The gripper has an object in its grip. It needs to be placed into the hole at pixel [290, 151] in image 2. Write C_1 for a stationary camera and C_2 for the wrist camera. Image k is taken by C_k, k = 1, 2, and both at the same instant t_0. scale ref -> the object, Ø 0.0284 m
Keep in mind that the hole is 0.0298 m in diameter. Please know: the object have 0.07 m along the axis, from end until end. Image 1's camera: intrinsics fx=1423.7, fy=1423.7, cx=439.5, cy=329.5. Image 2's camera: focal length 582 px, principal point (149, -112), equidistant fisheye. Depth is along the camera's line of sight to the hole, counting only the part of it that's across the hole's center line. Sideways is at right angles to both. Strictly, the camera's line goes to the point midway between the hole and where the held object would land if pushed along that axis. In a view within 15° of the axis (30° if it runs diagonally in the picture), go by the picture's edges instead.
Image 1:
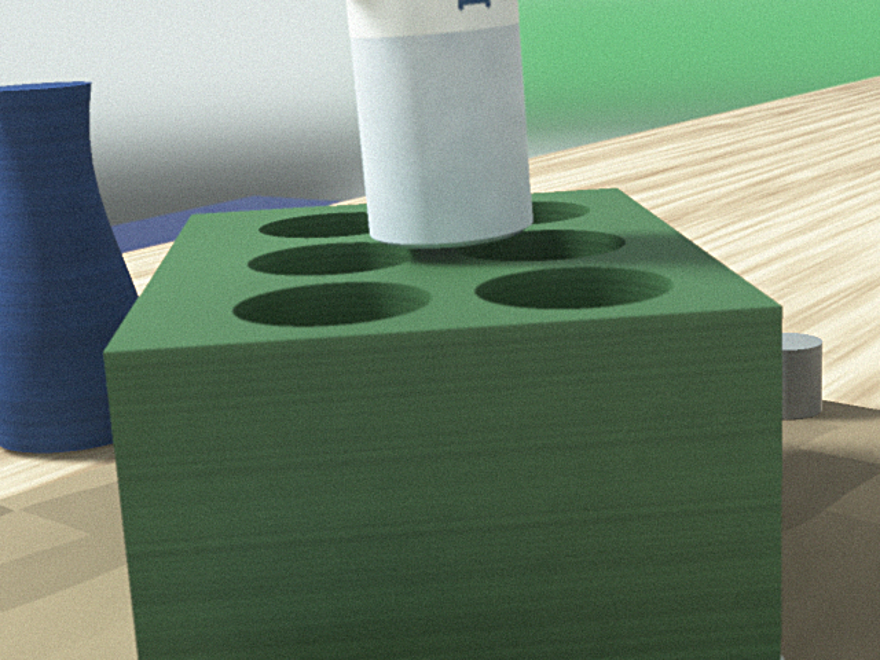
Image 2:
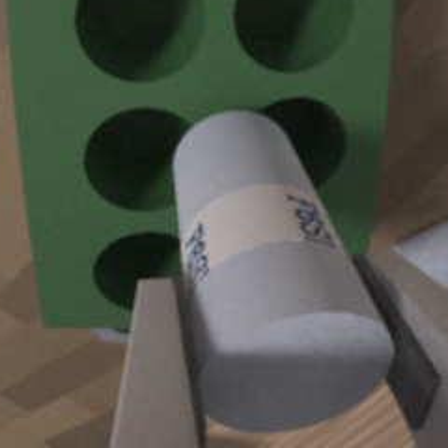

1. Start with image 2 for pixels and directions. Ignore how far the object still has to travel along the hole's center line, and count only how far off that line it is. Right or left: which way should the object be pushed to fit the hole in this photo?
It should be pushed to the right.
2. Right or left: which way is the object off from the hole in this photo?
It's off to the left.
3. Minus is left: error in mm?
-14 mm
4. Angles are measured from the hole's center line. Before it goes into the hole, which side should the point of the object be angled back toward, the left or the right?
It should be angled back toward the left.
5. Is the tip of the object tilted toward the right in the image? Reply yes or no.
yes
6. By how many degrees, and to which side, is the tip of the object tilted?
2° to the right
